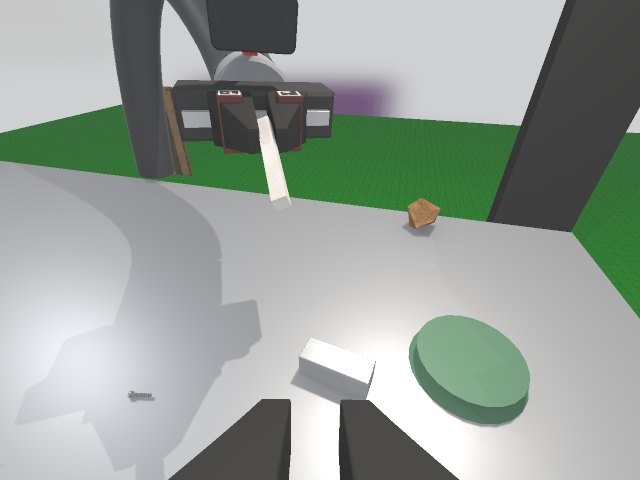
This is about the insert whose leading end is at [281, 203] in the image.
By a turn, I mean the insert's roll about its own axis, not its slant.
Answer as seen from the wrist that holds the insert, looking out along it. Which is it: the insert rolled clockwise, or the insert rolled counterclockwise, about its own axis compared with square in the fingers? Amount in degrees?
clockwise, 22 deg
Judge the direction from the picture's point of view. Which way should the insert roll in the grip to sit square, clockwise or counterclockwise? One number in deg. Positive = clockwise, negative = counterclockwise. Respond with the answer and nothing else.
22
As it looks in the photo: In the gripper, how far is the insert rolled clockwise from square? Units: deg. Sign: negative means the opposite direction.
-22
